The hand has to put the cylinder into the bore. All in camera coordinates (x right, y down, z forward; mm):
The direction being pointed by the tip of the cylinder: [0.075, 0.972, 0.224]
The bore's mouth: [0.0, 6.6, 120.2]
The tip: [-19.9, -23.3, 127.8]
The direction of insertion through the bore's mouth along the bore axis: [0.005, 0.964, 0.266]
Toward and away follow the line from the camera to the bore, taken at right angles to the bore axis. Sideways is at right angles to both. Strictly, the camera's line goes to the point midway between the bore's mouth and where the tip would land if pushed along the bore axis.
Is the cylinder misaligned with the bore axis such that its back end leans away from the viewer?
yes

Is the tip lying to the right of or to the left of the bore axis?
left

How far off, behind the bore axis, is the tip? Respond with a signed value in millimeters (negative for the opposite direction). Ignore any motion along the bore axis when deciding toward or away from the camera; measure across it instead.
16.8

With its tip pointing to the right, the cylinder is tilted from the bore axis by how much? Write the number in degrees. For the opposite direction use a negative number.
4
